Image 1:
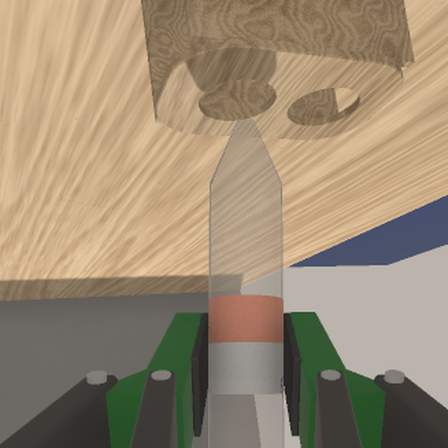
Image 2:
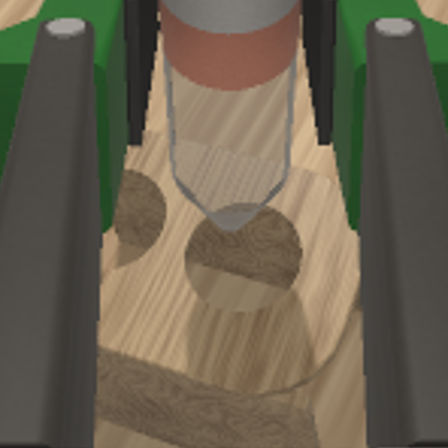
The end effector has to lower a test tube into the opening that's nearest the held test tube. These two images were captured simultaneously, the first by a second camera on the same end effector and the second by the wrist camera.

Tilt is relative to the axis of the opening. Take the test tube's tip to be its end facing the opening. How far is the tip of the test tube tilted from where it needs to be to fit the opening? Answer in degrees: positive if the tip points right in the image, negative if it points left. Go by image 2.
-7°
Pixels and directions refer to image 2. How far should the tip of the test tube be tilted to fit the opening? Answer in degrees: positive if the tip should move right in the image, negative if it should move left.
+7°
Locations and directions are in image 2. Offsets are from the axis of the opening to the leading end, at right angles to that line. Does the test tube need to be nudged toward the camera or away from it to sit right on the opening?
Toward it
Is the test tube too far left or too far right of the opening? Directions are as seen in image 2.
left
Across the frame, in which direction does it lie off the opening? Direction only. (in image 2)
left
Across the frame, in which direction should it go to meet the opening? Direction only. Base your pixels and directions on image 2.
right
